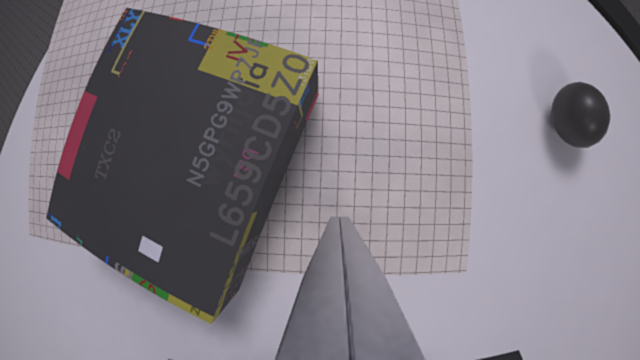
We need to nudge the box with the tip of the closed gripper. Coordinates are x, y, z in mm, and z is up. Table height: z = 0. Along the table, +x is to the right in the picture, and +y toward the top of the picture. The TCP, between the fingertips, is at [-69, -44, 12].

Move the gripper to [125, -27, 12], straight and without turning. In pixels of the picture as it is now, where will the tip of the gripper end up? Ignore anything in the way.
[591, 188]

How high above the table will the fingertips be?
12 mm

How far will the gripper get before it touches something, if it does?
All the way
